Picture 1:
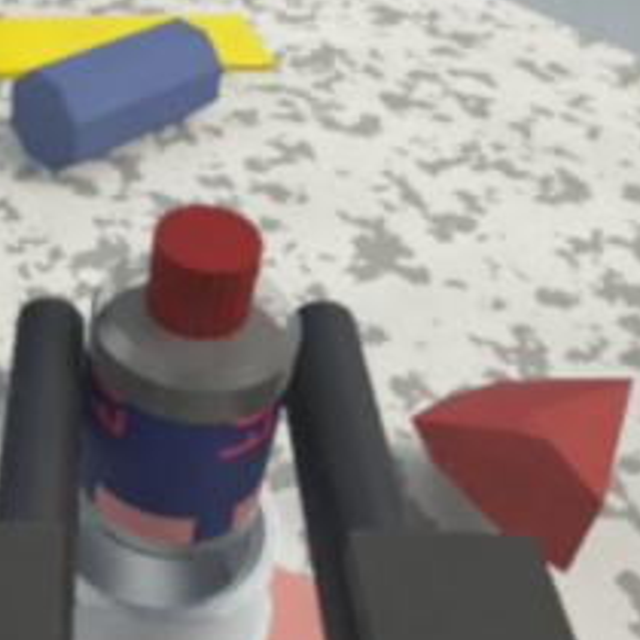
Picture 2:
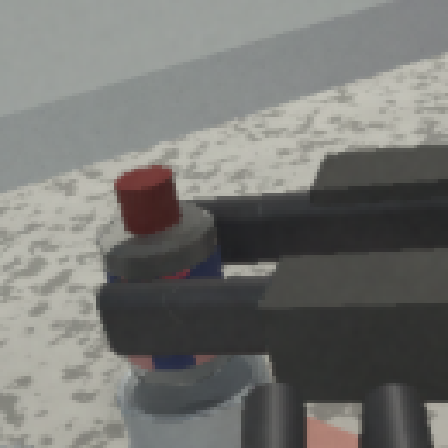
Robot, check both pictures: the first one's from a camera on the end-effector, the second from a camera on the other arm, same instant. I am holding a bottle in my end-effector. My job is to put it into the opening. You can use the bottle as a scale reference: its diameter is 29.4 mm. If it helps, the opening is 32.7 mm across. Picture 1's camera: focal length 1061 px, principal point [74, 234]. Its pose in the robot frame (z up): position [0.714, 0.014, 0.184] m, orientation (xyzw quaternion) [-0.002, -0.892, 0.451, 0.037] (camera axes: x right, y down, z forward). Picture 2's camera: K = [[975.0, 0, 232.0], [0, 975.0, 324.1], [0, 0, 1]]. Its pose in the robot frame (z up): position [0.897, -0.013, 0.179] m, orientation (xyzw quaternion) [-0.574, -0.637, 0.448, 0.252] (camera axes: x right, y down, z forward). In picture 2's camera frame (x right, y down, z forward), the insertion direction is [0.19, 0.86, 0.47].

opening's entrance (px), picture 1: [153, 513]
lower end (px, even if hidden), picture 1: [165, 489]
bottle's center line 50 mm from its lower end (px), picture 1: [206, 251]
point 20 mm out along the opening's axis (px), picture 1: [167, 428]
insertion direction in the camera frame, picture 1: [-0.06, 0.81, 0.59]
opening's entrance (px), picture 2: [190, 375]
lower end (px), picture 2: [183, 359]
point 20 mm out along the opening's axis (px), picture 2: [174, 311]
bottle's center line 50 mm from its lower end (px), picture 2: [145, 186]
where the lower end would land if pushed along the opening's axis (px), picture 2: [187, 372]
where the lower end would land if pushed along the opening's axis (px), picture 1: [162, 506]

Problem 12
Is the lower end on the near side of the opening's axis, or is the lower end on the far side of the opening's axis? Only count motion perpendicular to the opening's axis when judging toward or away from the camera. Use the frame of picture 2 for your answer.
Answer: far side

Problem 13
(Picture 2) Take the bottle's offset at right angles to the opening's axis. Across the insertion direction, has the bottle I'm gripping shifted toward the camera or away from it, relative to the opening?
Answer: It has shifted away from the camera.

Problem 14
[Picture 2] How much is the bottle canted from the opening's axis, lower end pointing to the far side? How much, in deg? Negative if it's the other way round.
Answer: +1

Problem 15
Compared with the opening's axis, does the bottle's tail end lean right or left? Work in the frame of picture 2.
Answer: right

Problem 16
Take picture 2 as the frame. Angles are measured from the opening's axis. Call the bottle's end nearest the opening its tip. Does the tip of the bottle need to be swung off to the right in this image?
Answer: Yes.

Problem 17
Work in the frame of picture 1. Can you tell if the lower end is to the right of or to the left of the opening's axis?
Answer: right

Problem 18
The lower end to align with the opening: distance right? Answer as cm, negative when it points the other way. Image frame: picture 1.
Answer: -0.13
